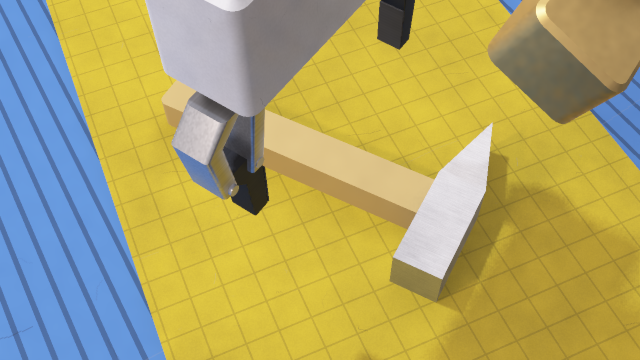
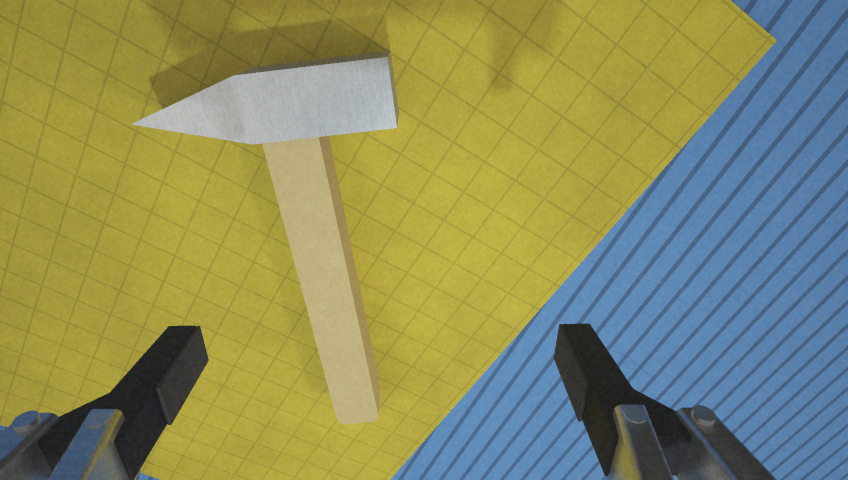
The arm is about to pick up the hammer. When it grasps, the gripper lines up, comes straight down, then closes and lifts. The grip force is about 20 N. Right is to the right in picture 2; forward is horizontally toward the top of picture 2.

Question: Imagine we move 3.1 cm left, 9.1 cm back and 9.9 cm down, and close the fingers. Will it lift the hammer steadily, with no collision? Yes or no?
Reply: No

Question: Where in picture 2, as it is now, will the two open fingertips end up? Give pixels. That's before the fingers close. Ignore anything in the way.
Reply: (254, 358) and (435, 357)
